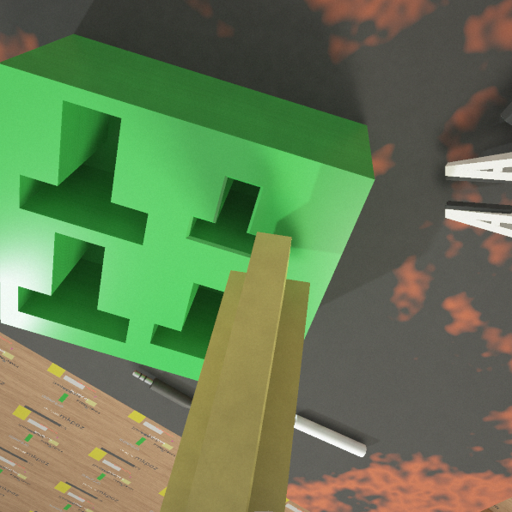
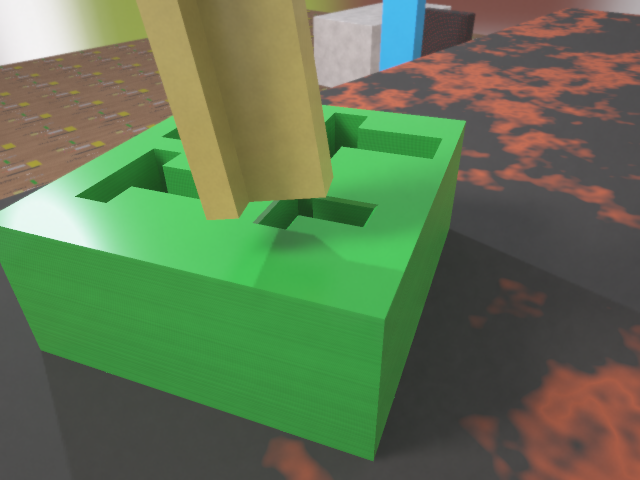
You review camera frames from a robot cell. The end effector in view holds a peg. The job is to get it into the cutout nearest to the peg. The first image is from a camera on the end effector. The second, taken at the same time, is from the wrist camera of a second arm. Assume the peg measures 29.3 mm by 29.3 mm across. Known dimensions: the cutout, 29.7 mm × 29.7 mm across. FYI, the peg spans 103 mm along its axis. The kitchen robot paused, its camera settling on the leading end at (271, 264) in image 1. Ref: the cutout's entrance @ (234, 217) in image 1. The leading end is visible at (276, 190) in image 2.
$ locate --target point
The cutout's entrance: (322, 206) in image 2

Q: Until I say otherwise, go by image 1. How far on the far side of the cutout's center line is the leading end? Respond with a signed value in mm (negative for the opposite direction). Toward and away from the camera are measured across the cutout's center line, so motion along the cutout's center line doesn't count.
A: 6.6
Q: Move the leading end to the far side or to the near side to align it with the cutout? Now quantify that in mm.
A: Near side, 6.6 mm
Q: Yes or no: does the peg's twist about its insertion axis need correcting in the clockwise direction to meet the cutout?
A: Yes
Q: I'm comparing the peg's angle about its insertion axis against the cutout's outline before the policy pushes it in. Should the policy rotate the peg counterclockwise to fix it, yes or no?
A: No.
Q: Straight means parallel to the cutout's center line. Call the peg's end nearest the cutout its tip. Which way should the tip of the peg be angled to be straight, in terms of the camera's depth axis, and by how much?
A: Away from the camera, 9°
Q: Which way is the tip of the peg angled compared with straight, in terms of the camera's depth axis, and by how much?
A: Toward the camera, 9°
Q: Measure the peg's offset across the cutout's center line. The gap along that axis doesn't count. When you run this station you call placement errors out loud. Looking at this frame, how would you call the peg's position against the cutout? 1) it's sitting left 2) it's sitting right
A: 2
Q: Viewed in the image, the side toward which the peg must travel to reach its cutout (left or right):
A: Left
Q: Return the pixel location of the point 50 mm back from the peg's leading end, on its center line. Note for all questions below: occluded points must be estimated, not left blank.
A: (245, 393)
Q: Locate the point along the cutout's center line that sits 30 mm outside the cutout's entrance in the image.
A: (216, 264)
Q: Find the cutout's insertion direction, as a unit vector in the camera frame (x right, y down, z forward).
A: [0.13, -0.48, 0.87]
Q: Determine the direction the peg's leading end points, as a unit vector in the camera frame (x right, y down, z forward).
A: [0.15, -0.61, 0.78]
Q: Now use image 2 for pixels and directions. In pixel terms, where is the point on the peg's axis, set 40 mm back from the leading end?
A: (240, 31)
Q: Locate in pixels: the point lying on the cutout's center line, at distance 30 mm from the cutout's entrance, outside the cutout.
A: (321, 111)
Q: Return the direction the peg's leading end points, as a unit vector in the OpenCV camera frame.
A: [0.16, 0.84, 0.52]
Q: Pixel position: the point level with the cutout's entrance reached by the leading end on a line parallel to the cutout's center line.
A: (279, 232)
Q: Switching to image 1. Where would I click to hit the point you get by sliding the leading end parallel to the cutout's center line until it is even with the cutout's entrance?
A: (275, 243)
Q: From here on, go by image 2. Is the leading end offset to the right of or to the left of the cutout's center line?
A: Left
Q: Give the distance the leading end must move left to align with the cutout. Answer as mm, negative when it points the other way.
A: -12.8
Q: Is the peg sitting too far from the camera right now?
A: No
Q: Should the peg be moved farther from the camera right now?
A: Yes
